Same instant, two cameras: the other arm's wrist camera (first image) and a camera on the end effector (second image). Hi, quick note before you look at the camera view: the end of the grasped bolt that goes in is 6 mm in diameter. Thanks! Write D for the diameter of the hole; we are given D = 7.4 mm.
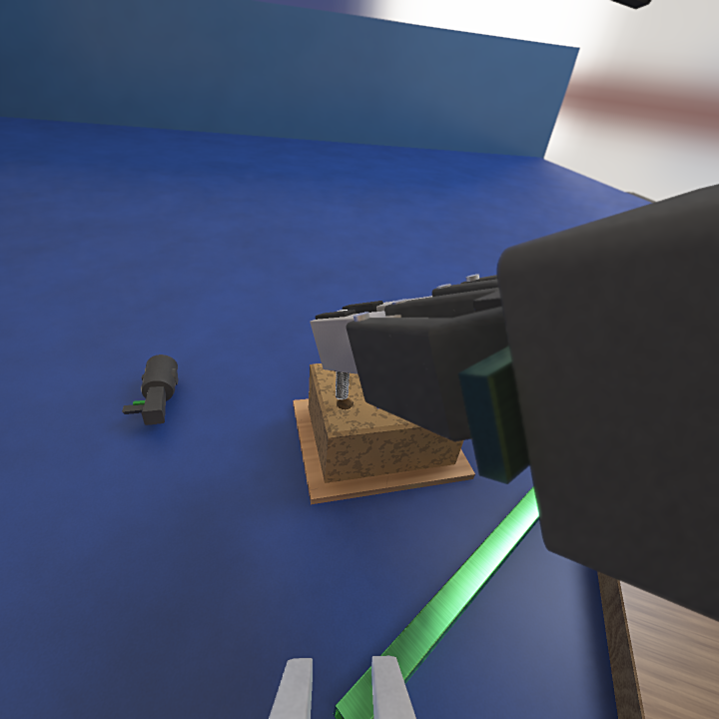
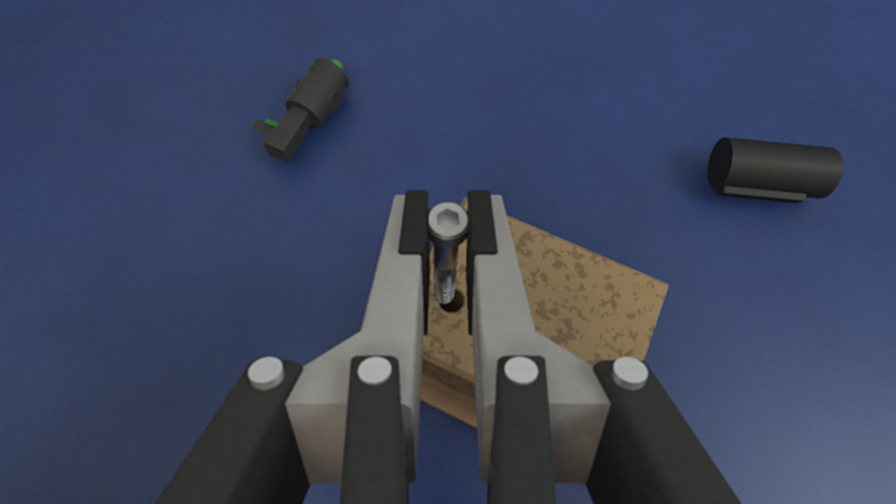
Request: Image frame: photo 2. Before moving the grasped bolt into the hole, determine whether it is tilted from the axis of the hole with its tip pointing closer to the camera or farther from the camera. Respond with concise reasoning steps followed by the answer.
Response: If it were straight, the grasped bolt would be seen about 18° from end-on
It's seen about 23° from end-on
Its top leans 23 - 18 = 5° farther from the camera, so its tip points closer to the camera
=> Closer
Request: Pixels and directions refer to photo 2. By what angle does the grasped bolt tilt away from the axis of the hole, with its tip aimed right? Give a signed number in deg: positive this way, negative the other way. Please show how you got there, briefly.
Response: Tip at (443, 294)
30 mm back along its center line: (446, 243)
If it were straight, that would be at (443, 253)
The difference has a component of 2.6 px right
At about 4.41 px/mm, that's 2.6 / 4.41 = 0.6 mm
Its top leans asin(0.6 / 30) = 1° that way, so its tip points left
=> -1
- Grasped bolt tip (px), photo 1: (341, 396)
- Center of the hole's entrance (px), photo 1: (344, 403)
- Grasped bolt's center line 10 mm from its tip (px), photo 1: (342, 377)
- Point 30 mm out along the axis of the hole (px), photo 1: (350, 350)
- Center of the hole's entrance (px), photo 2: (451, 299)
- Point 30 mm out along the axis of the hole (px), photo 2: (452, 261)
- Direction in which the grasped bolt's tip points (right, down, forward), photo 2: [-0.03, 0.46, 0.89]
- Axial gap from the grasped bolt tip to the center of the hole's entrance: 5.5 mm
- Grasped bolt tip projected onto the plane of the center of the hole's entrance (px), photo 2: (443, 299)
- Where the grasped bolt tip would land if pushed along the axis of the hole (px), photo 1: (340, 405)
